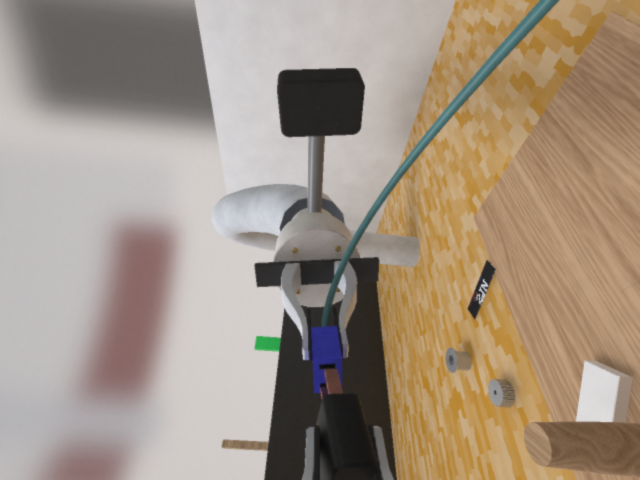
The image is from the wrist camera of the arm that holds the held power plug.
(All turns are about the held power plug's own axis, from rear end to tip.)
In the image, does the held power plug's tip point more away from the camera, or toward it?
Away

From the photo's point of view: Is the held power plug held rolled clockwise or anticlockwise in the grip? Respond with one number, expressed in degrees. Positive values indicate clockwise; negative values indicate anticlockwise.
11

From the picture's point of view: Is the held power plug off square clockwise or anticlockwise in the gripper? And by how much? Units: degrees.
Clockwise, 11°
